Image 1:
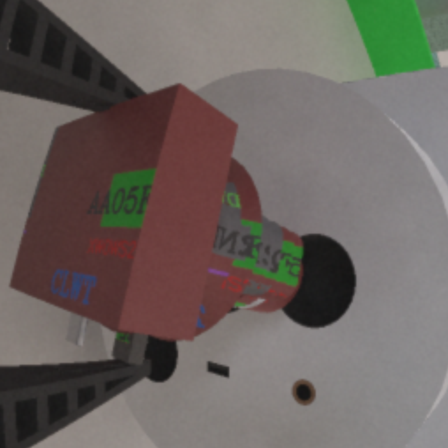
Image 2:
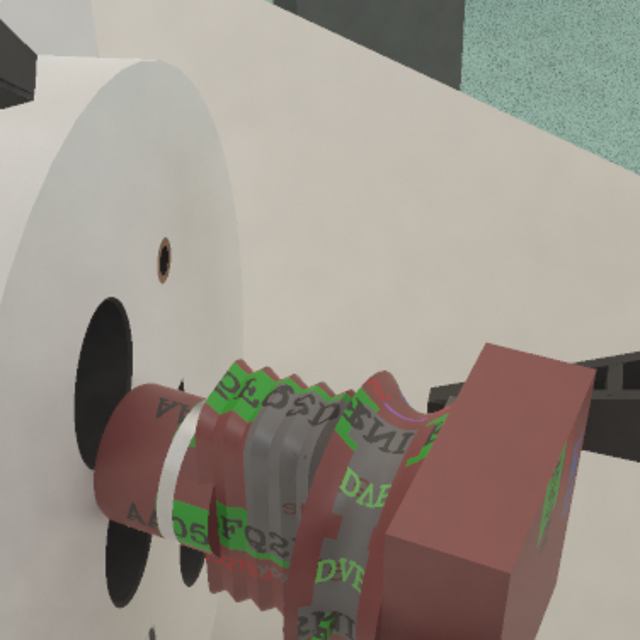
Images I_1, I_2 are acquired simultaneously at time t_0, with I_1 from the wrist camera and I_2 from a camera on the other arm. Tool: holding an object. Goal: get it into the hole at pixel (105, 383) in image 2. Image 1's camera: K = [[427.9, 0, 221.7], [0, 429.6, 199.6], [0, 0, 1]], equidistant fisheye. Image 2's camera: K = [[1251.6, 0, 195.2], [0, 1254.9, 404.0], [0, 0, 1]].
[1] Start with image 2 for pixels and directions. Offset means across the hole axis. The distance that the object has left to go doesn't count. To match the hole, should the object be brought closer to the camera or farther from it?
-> Closer
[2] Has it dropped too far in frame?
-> Yes
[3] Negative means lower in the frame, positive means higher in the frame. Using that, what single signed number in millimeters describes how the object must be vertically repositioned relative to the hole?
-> +13 mm
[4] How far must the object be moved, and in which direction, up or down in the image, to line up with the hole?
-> 13 mm up
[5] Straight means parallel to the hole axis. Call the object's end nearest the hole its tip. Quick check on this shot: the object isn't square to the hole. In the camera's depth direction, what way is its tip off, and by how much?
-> Away from the camera, 8°
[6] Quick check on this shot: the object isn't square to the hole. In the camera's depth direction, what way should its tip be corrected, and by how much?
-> Toward the camera, 8°
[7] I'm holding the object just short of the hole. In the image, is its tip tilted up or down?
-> Up
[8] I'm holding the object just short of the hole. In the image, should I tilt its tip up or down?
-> Down
